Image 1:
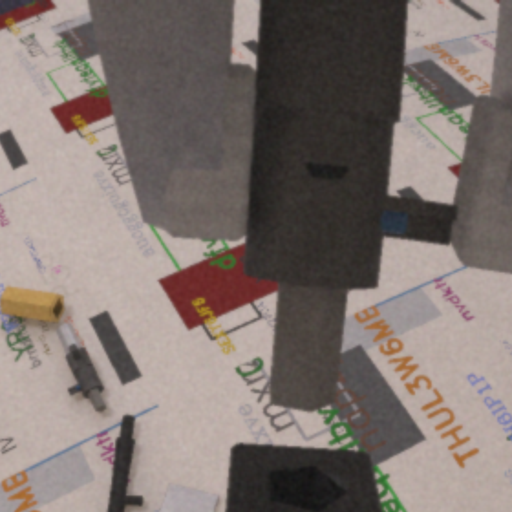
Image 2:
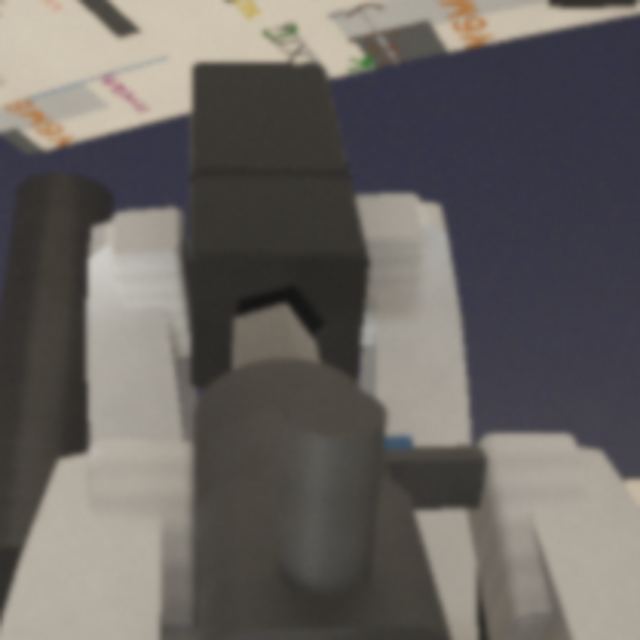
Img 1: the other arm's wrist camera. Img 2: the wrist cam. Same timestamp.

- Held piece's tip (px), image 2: [269, 341]
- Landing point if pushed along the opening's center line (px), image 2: [265, 288]
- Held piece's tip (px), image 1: [298, 400]
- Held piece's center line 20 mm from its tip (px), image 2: [292, 483]
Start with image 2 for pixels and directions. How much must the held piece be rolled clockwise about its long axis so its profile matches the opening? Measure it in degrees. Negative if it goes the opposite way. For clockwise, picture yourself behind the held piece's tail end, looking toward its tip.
0
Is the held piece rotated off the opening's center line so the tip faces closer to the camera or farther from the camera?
Farther
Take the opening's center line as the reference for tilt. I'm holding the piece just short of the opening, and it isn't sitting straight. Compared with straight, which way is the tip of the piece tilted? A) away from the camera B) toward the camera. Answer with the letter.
A
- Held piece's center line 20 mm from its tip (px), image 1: [318, 193]
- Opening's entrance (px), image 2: [277, 326]
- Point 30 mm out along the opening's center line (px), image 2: [300, 595]
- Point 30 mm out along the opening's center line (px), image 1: [337, 176]
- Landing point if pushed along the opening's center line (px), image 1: [292, 462]
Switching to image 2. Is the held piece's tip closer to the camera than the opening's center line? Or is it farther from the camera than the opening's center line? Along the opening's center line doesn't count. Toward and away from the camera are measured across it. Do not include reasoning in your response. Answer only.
Closer
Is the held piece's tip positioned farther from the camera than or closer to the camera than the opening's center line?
Closer
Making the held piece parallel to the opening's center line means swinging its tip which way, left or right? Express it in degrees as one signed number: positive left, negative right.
-2
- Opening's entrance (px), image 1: [304, 484]
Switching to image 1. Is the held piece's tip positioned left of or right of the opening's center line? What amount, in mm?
2 mm left
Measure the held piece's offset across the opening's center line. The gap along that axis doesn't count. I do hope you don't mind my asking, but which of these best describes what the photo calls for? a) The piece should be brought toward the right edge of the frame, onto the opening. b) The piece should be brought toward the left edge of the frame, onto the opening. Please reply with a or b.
a
